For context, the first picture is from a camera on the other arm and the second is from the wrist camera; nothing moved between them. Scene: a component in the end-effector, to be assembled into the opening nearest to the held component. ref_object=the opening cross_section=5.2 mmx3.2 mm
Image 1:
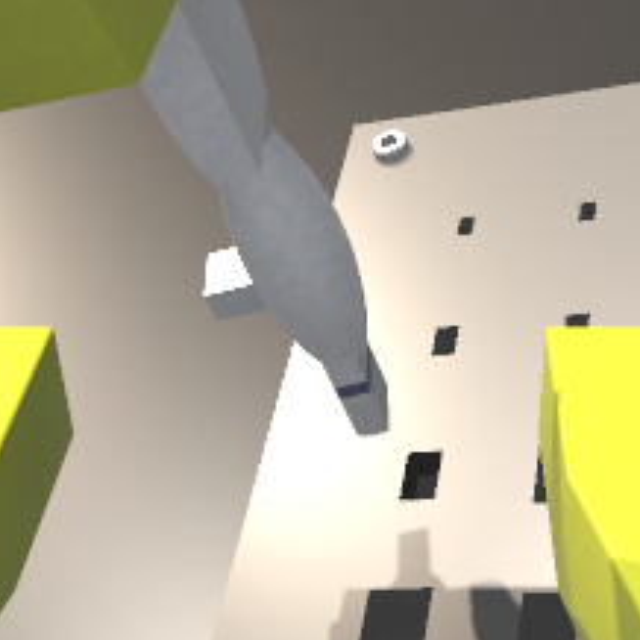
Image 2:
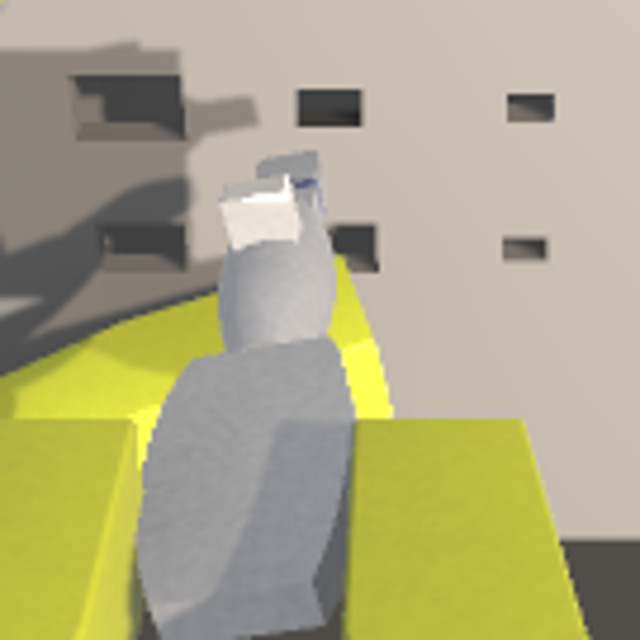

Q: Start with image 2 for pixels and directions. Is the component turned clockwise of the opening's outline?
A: No.

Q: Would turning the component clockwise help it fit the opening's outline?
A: Yes.

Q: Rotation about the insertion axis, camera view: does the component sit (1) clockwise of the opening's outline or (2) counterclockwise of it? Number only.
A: 2

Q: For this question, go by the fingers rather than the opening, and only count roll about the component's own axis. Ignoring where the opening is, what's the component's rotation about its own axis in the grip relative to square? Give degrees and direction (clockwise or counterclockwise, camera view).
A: 11° counterclockwise

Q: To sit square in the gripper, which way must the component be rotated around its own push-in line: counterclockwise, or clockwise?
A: It must be rotated clockwise, by 11 degrees.

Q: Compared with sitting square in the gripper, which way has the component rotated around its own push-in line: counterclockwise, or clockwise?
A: It has rotated counterclockwise, by 11 degrees.

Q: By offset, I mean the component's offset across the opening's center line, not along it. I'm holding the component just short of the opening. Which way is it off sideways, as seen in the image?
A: Left.
